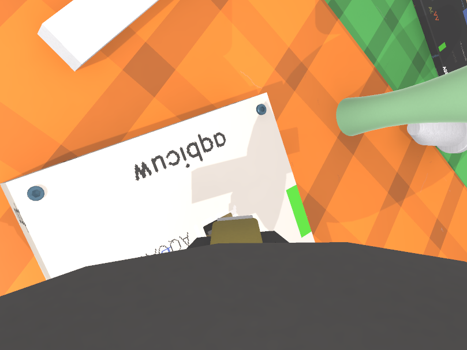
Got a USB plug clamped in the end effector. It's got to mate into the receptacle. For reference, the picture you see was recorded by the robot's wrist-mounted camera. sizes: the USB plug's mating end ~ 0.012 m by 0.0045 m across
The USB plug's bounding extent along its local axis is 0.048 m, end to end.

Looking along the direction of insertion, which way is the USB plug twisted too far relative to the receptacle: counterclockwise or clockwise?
clockwise

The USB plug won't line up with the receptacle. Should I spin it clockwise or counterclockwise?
Spin it 14° counterclockwise.

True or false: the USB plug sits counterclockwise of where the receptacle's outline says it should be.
False.

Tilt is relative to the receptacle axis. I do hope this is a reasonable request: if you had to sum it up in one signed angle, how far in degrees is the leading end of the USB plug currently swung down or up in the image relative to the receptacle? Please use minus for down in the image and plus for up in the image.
+18°

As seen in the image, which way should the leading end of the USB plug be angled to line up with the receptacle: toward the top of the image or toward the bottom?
bottom

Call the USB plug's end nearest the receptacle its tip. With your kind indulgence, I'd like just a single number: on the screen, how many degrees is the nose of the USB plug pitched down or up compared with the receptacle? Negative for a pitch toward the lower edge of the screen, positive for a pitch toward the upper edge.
+18°

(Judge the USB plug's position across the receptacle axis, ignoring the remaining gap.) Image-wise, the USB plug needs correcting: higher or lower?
Lower

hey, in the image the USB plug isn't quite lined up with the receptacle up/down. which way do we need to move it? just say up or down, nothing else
down

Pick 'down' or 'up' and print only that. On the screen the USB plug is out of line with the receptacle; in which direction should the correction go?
down

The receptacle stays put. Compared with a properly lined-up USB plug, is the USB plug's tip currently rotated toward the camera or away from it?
The tip is rotated 28° away from the camera.
